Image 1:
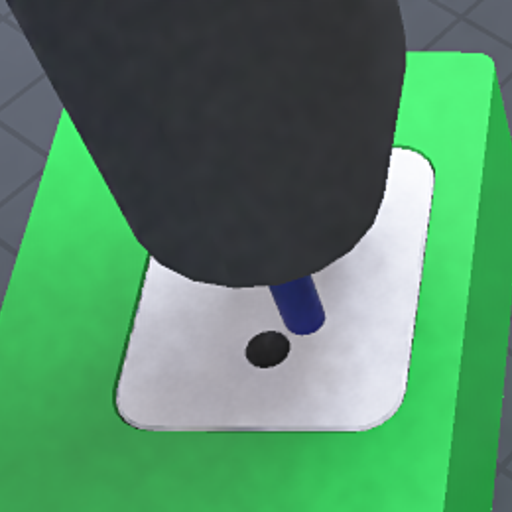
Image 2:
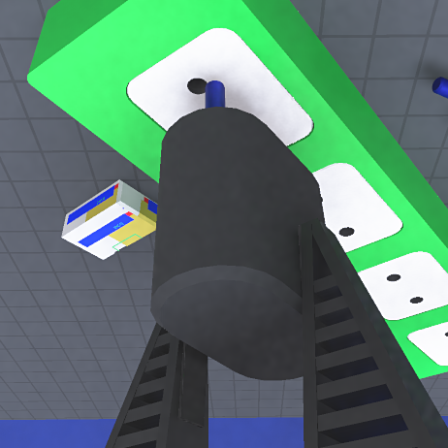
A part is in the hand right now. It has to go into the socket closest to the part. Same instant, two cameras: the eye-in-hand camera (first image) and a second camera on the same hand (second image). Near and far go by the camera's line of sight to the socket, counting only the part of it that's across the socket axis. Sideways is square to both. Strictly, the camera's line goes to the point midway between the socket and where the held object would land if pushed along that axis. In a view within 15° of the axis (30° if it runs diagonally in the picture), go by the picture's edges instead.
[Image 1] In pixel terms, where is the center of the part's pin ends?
(319, 250)
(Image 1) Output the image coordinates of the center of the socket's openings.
(281, 278)
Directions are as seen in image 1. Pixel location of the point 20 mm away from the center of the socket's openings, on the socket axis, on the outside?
(218, 163)
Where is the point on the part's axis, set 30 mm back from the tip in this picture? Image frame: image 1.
(247, 45)
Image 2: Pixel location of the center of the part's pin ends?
(240, 113)
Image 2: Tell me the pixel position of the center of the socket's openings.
(223, 110)
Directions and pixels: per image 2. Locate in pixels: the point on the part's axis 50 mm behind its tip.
(250, 291)
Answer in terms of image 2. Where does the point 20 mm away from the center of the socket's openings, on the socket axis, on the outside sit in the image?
(221, 172)
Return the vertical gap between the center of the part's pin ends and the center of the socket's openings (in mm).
4.9 mm
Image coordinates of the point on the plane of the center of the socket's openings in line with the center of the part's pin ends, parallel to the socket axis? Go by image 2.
(240, 99)
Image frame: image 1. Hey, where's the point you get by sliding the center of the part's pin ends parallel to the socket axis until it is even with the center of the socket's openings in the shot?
(331, 276)
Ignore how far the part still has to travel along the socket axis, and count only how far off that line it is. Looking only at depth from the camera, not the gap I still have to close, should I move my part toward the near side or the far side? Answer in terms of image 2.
Toward the far side.
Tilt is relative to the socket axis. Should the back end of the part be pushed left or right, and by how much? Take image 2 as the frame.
Left, 2°
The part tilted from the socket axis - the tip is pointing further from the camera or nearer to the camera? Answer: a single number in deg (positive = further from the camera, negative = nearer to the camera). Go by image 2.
+4
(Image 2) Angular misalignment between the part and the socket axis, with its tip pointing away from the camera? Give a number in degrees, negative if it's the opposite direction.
+4
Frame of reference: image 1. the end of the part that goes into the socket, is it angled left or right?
left
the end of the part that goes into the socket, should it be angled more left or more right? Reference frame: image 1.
right
